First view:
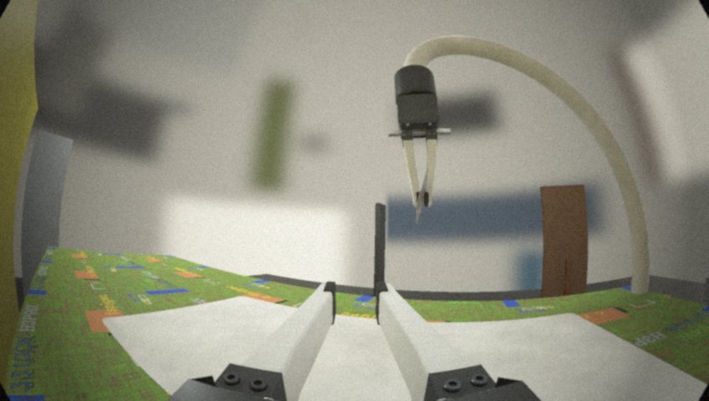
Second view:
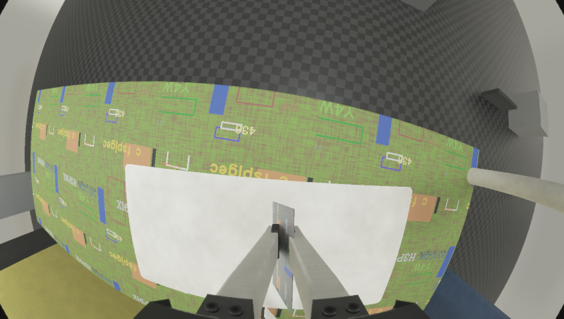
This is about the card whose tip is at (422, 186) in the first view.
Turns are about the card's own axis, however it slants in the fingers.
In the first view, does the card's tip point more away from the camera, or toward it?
toward

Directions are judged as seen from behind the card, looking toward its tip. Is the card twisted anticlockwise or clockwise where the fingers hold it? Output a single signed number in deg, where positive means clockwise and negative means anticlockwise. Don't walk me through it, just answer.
-17.6

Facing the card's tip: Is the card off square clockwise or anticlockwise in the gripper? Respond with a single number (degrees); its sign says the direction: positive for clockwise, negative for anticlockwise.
17.6
